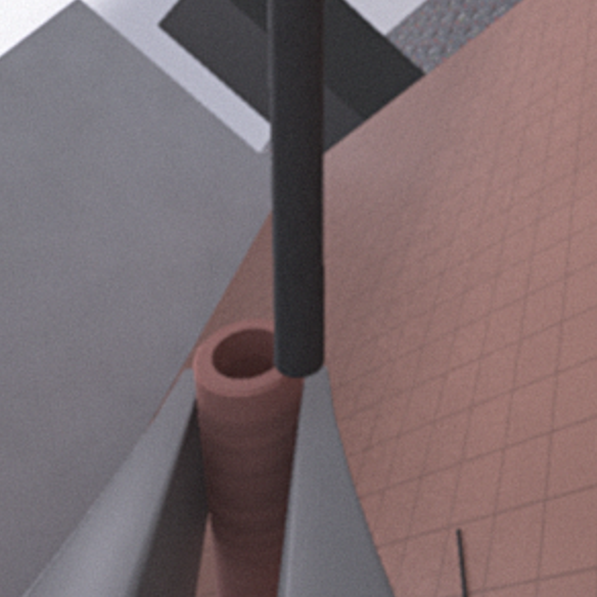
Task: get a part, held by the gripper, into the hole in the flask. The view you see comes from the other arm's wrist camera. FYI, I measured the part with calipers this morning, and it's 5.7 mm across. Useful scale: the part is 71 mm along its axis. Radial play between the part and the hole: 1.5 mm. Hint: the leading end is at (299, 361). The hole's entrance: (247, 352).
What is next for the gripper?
Swing the part's back end 3° left and 3° towards the camera, pivoting on its leading end. Move the part 6 mm left and 6 mm away from the camera. Then slide it straight in.
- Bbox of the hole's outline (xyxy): [211, 328, 283, 379]
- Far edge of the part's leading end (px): (297, 345)
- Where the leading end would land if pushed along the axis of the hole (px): (301, 382)
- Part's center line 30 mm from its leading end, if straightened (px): (284, 114)
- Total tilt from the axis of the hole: 4°
